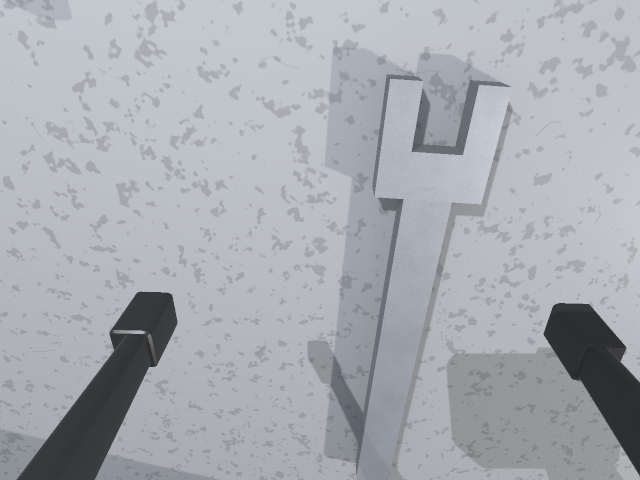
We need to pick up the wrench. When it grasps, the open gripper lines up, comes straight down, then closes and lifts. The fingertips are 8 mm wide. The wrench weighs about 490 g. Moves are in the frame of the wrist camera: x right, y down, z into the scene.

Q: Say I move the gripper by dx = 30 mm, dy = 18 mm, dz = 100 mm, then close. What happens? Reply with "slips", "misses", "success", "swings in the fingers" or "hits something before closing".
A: success

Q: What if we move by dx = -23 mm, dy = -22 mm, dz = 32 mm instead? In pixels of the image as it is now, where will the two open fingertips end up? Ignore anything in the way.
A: (138, 228) and (424, 235)

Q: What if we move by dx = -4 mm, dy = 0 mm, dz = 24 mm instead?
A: (190, 296) and (494, 304)

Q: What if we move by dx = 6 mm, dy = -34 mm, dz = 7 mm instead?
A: (205, 179) and (555, 187)

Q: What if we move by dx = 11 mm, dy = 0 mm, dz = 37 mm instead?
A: (243, 291) and (520, 298)

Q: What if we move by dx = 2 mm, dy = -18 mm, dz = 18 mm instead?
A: (202, 239) and (521, 247)

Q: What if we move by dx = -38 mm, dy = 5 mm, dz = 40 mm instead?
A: (107, 303) and (377, 311)

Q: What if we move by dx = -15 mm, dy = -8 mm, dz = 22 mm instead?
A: (150, 270) and (458, 278)
